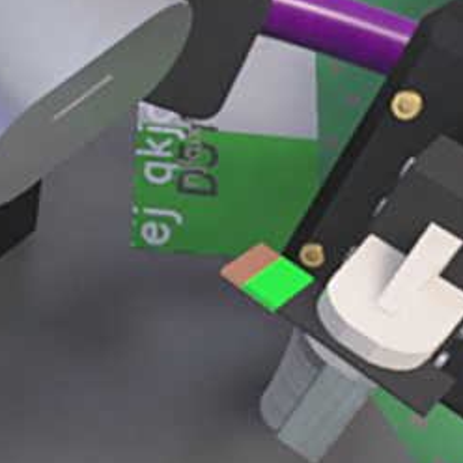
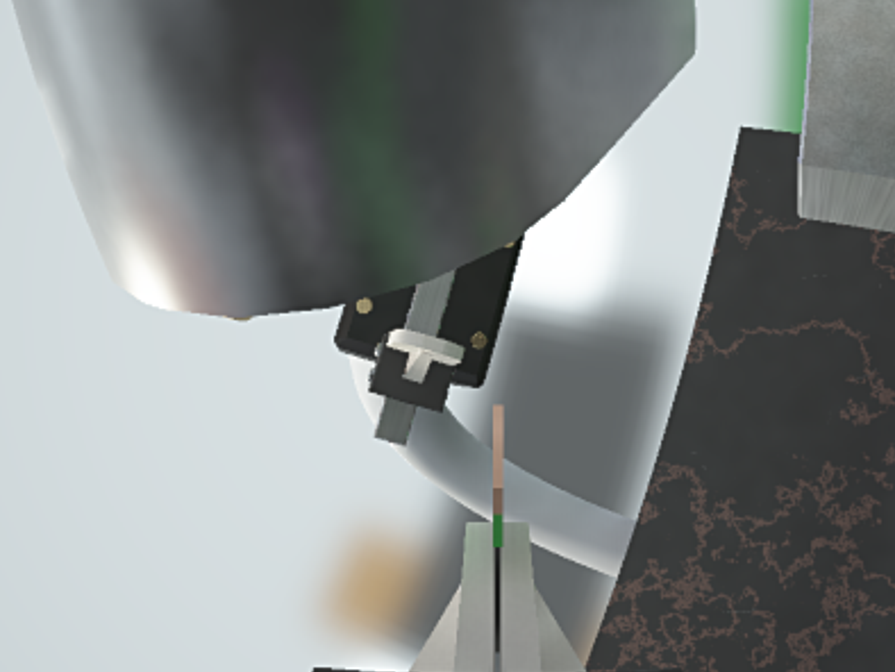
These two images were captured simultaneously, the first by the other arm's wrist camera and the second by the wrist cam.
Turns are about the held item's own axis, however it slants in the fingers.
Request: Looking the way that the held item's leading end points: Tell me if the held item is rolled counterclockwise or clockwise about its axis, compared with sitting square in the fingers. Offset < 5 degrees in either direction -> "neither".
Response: neither
